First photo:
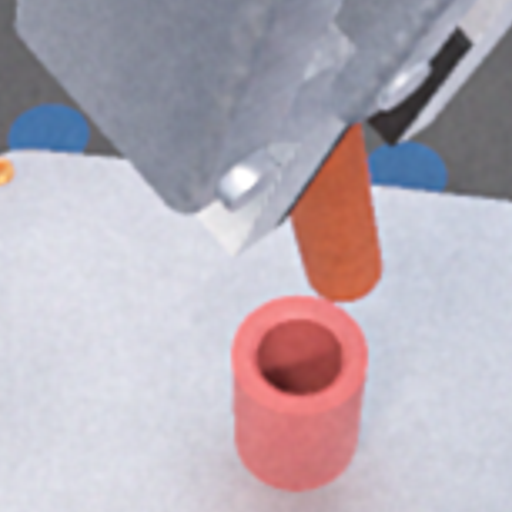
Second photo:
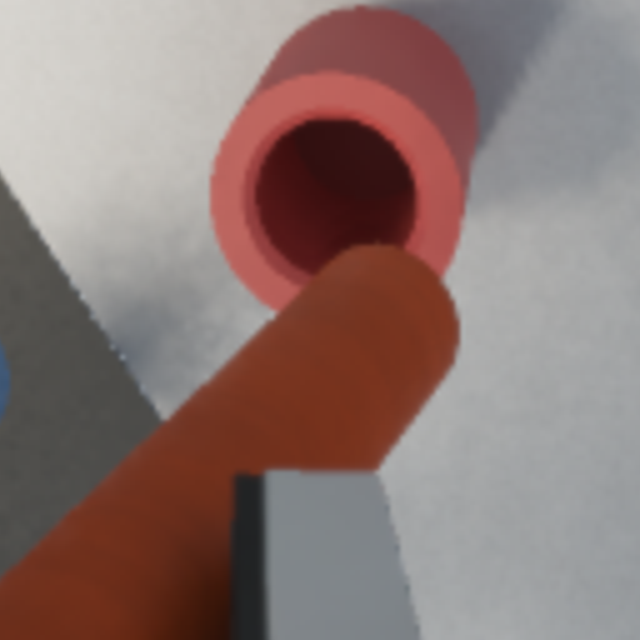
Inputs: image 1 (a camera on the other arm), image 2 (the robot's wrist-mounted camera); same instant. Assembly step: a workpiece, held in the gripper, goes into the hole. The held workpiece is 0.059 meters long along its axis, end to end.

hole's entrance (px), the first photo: [299, 353]
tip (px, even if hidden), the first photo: [344, 269]
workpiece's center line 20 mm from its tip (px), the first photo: [327, 193]
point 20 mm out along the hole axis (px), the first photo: [303, 269]
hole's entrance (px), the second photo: [334, 201]
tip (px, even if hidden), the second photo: [387, 319]
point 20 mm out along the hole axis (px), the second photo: [297, 298]
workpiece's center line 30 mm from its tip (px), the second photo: [207, 524]
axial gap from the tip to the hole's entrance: 16.7 mm
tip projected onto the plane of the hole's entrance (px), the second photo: [407, 236]
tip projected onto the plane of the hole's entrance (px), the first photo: [338, 338]
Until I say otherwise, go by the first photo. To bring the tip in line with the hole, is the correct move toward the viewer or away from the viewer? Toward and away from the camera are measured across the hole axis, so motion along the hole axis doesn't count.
toward
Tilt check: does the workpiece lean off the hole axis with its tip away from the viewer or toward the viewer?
away
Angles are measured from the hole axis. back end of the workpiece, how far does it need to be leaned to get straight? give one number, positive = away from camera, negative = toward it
+8.8°
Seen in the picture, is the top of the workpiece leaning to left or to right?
left
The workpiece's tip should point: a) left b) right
a
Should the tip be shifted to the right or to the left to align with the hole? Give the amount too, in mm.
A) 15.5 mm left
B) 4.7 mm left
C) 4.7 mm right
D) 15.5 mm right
B
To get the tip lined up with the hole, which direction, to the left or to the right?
left
